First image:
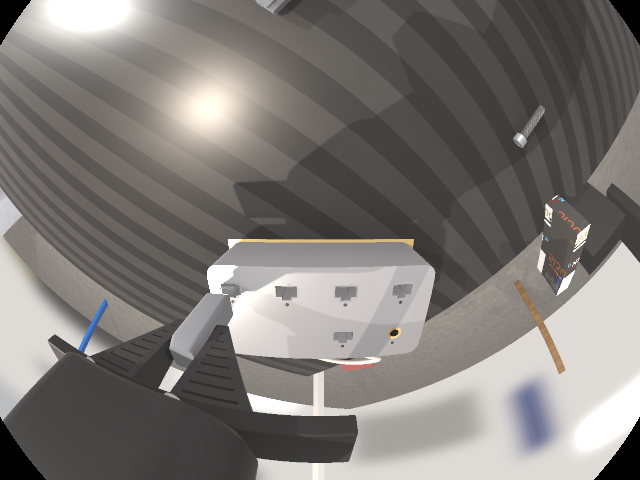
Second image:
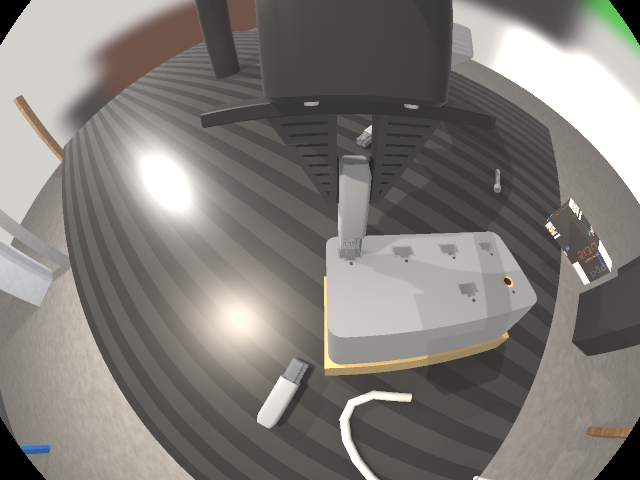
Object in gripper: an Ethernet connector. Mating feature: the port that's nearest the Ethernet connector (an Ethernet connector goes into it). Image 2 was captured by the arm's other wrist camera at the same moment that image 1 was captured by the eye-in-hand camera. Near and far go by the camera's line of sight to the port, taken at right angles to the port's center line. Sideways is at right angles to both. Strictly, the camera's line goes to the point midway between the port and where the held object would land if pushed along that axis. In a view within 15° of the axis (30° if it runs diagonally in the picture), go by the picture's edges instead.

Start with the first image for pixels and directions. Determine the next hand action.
It's lined up and straight, so slide it straight in.
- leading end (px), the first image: (229, 291)
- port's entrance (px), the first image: (230, 289)
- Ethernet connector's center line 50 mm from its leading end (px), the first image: (189, 349)
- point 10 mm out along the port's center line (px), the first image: (224, 297)
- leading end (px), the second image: (350, 250)
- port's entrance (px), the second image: (349, 253)
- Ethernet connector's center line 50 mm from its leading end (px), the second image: (354, 171)
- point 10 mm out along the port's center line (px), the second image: (350, 240)
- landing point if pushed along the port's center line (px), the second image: (349, 253)
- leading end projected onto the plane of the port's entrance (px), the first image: (230, 289)
